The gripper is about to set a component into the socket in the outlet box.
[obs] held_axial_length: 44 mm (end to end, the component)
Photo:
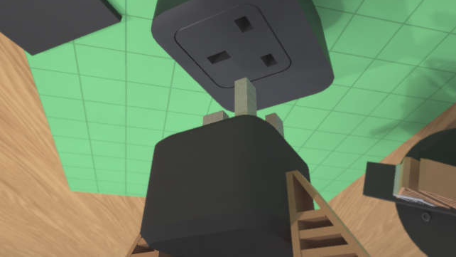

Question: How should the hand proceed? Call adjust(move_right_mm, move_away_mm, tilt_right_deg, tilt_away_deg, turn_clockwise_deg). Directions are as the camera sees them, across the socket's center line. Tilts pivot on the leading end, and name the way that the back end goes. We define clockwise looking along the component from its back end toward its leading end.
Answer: adjust(0.0, 0.2, 0, 0, 0)

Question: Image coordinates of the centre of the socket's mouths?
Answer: (235, 51)

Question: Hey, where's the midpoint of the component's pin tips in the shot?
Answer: (235, 109)

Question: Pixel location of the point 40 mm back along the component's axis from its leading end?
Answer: (234, 238)

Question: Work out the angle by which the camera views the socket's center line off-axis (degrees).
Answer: 47 deg

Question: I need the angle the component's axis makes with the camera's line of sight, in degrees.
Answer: 57 deg

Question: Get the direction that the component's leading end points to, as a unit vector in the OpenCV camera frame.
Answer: [0.00, -0.76, 0.65]

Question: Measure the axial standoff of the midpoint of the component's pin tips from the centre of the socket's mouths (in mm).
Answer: 26.8 mm

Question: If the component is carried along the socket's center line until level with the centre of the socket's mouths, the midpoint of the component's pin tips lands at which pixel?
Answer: (235, 51)
